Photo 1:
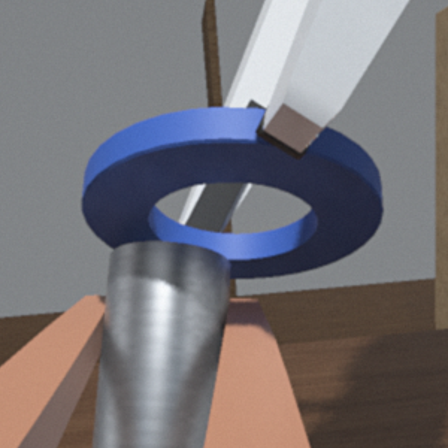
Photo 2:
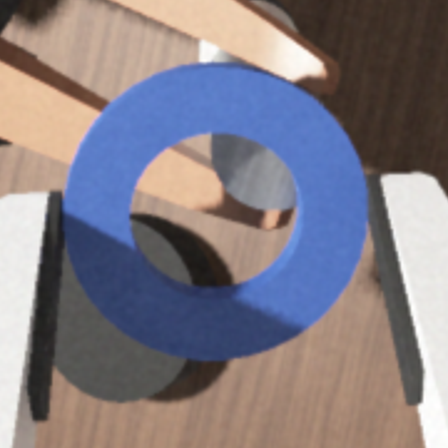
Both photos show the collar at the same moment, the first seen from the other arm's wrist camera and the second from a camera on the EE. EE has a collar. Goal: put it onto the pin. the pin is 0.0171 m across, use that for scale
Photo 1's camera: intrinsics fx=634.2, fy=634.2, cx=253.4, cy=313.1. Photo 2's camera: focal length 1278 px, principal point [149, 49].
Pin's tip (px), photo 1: [170, 262]
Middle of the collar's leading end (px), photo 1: [233, 225]
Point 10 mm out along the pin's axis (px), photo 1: [174, 197]
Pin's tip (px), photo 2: [273, 149]
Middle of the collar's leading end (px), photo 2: [213, 207]
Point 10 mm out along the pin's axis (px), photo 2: [278, 171]
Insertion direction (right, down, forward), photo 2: [0.03, -0.19, 0.98]
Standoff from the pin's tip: 3.5 mm
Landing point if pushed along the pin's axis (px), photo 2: [213, 199]
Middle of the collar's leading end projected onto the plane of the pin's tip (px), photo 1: [232, 250]
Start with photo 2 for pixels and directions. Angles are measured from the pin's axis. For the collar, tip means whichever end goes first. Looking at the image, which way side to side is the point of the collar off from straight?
Left
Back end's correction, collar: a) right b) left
b
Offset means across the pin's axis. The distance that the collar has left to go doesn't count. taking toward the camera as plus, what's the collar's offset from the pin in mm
-5.7 mm
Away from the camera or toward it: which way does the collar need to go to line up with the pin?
toward
